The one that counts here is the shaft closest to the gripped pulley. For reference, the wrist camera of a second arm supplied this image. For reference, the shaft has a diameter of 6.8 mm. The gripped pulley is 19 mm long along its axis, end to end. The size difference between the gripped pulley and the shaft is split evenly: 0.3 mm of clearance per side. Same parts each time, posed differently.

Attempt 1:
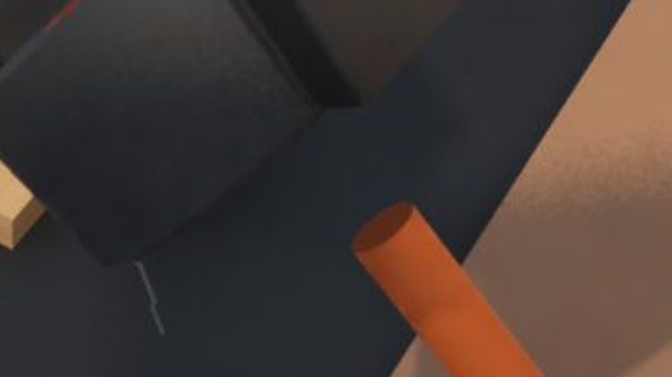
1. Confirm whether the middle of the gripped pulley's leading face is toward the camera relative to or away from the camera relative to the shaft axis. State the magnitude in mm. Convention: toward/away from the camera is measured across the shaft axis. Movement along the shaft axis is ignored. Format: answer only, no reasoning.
3.9 mm away

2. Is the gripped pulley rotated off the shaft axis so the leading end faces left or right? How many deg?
4° right

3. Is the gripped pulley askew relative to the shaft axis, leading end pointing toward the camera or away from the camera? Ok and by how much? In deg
7° toward

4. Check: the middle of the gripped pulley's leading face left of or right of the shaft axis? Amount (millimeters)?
0.5 mm left
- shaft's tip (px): (382, 227)
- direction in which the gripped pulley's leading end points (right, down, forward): [0.69, 0.68, 0.24]

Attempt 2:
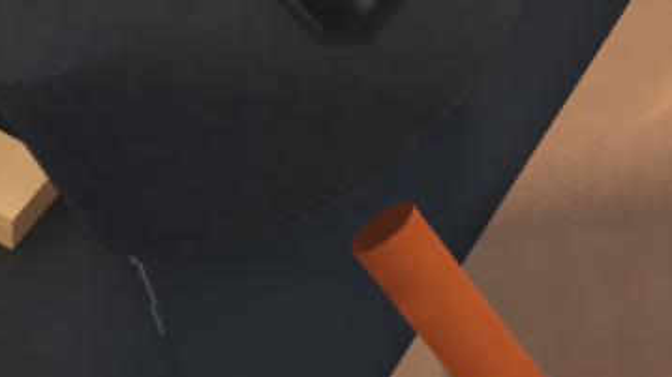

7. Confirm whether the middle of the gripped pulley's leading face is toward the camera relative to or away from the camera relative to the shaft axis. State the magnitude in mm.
0.8 mm toward

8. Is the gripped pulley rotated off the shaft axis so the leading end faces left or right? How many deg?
6° left

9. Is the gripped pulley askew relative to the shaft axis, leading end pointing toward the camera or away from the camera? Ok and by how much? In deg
8° away

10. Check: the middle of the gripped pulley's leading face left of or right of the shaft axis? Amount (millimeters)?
1.0 mm right
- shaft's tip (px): (382, 227)
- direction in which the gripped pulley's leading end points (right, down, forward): [0.54, 0.66, 0.52]

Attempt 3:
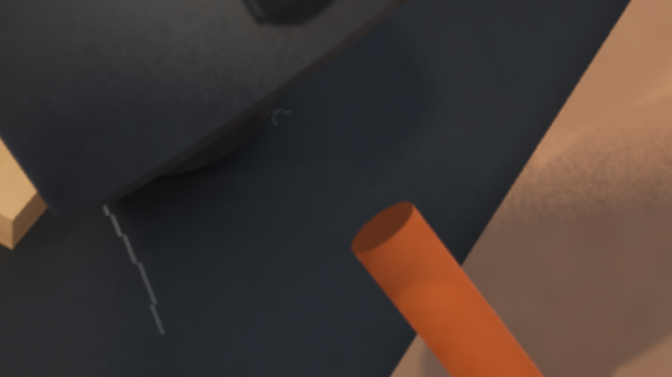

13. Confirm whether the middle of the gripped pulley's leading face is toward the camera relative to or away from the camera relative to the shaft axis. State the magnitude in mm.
2.8 mm away

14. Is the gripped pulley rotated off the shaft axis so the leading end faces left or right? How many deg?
5° left

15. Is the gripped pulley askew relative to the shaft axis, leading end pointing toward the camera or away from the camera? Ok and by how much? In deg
9° toward

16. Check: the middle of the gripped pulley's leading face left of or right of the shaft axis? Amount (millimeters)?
0.8 mm left
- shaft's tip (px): (382, 227)
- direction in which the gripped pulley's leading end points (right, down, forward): [0.57, 0.78, 0.25]
